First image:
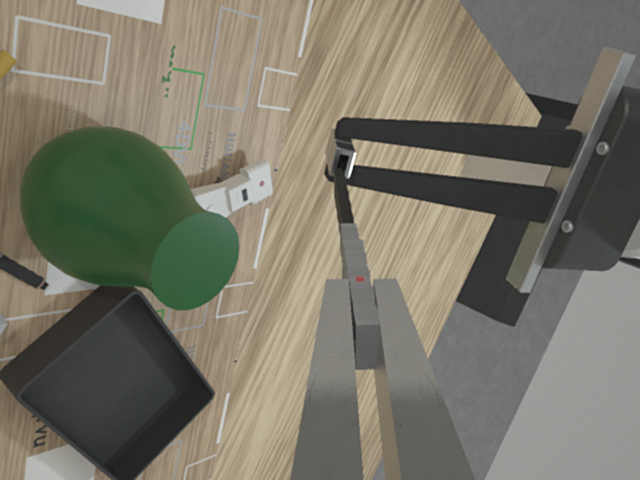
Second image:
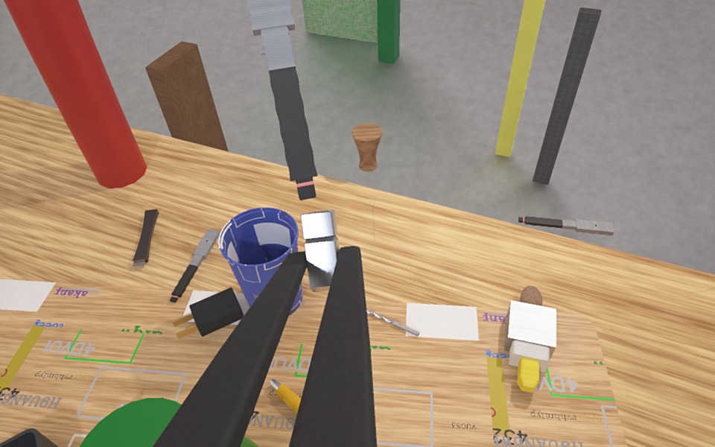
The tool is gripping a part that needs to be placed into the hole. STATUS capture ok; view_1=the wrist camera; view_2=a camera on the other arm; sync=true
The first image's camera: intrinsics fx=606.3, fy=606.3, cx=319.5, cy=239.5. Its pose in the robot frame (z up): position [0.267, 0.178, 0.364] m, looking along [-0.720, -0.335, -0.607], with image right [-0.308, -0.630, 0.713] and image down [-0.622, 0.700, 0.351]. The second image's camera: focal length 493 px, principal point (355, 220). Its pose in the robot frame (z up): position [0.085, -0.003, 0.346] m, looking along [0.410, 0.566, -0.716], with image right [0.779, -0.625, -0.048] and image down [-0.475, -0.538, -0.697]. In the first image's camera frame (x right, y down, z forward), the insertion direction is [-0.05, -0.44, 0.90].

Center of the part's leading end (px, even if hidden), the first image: (337, 175)
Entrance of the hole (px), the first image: (342, 163)
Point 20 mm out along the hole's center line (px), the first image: (348, 186)
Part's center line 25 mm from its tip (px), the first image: (343, 211)
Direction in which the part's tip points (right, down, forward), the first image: [-0.04, -0.51, 0.86]
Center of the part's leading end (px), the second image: (308, 199)
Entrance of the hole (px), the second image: (317, 211)
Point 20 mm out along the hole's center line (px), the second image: (309, 145)
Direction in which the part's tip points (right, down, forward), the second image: [0.19, 0.98, 0.06]
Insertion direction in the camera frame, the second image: [0.12, 0.99, 0.06]
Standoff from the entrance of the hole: 4.2 mm
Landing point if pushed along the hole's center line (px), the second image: (309, 212)
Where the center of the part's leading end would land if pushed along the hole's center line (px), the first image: (336, 170)
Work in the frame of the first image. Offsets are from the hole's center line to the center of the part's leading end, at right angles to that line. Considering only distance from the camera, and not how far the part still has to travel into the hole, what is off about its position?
It is too far from the camera
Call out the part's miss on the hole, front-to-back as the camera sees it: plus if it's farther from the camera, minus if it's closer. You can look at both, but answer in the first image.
+1.9 mm
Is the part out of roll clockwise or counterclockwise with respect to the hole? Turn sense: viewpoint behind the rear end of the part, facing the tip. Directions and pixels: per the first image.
Counterclockwise
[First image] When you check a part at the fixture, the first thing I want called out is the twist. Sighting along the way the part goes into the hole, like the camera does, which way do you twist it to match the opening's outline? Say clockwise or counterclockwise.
clockwise
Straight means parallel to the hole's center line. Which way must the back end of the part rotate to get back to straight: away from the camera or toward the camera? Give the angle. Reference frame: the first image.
Toward the camera, 4°
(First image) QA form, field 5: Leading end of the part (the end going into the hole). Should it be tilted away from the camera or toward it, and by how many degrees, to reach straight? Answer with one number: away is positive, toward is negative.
4°
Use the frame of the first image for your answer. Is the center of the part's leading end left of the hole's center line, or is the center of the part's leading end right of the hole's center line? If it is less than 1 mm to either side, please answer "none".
Left
